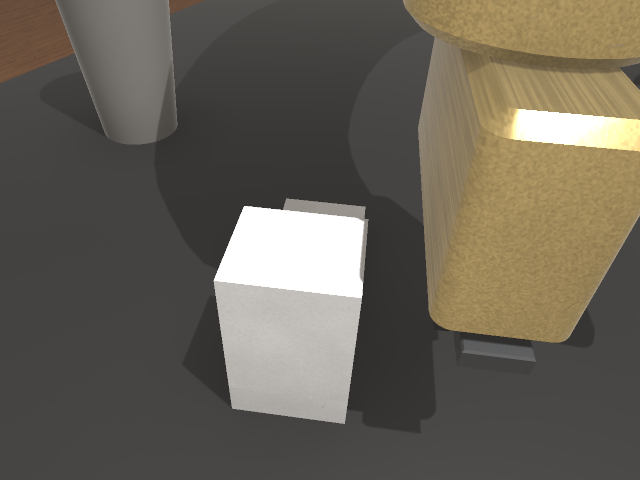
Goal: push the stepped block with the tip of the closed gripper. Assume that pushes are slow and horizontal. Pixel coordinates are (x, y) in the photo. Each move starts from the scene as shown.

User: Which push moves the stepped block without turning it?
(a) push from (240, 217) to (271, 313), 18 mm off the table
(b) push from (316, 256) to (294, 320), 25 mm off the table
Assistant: (b)

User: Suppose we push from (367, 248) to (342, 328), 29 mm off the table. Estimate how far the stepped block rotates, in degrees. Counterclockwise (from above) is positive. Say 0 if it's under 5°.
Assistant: -38

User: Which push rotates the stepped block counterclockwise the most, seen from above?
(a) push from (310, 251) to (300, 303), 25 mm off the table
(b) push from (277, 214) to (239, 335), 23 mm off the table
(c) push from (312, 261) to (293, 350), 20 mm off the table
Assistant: (b)
